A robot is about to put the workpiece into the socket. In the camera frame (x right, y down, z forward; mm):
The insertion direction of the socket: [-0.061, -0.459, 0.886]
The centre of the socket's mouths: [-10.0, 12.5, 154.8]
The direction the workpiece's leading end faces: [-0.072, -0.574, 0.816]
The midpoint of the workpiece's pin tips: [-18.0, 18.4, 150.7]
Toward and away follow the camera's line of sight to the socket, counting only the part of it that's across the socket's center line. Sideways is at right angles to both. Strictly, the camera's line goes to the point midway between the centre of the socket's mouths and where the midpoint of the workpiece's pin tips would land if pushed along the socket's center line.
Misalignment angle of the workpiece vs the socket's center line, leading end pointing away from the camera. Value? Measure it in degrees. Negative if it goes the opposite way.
-8

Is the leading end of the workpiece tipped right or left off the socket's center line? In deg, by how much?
left, 1°

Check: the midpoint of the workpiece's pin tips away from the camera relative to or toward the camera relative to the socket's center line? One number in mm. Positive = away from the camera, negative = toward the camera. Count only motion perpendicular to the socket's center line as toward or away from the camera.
4.0

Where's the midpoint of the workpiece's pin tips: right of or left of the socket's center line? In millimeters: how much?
left, 8.1 mm
